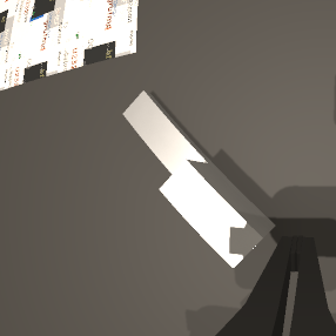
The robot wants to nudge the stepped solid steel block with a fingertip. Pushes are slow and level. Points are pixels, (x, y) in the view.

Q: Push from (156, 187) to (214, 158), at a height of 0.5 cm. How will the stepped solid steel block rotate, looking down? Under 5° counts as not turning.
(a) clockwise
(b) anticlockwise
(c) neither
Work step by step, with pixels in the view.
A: In the view, it goes mostly right.
The center of mass is at (206, 191). Projected to the push's height, it's at (214, 191).
The push's line passes above the center of mass.
Pushing right, above the center of mass, turns it clockwise.
Answer: a
